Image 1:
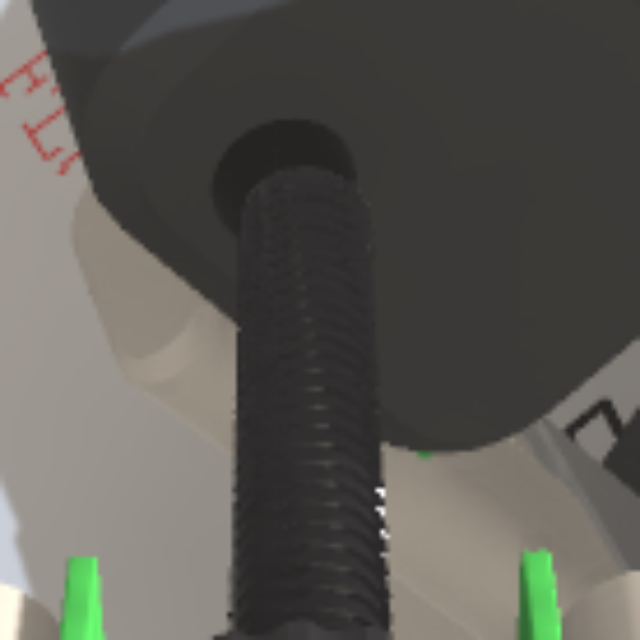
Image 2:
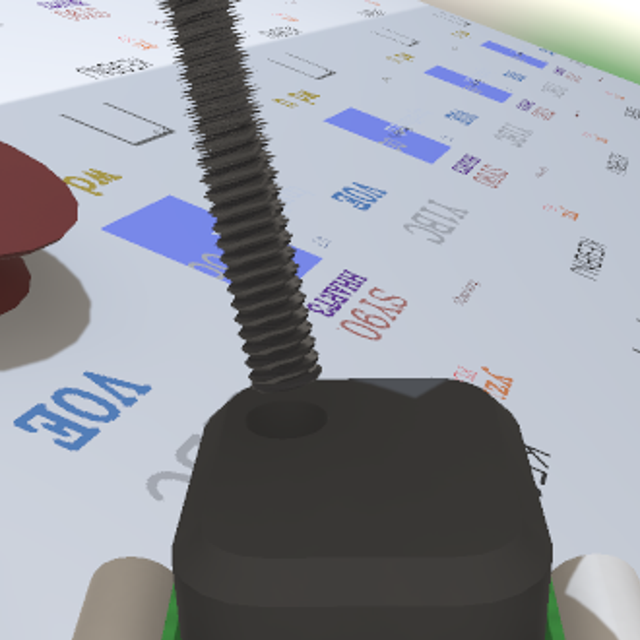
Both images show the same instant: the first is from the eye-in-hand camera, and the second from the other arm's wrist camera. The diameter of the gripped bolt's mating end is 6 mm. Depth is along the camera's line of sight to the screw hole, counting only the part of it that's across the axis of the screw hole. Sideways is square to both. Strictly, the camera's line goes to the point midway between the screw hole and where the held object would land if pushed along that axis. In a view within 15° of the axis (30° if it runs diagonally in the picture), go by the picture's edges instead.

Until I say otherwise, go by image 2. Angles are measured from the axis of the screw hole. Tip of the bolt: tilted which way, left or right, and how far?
10° to the right
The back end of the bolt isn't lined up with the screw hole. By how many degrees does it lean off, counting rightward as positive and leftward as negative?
-10°
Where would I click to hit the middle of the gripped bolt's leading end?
[287, 380]
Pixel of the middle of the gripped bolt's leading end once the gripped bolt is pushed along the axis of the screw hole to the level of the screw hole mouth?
[289, 419]
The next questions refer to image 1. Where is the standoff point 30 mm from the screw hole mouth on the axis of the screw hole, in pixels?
[465, 577]
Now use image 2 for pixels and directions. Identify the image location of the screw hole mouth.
[286, 418]
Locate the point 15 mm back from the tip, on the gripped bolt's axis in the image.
[243, 192]
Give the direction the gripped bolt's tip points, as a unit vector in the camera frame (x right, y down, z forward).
[0.20, 0.91, 0.37]
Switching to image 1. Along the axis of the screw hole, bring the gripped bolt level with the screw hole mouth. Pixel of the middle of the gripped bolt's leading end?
[288, 181]
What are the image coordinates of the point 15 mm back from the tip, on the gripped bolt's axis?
[307, 414]
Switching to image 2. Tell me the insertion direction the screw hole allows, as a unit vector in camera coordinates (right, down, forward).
[0.02, 0.87, 0.50]
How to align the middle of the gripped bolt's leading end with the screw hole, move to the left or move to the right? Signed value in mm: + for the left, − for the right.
0
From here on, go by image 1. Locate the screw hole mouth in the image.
[284, 184]
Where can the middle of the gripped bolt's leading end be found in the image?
[305, 218]
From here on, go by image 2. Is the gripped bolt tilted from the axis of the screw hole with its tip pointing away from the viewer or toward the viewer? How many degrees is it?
8 deg toward
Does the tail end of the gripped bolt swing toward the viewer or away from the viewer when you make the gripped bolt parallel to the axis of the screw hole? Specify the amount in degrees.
8 deg toward
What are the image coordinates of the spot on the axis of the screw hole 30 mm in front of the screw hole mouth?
[266, 23]
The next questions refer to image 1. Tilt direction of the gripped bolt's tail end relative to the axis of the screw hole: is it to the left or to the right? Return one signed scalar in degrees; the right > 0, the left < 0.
-12
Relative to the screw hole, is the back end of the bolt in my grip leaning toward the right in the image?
No
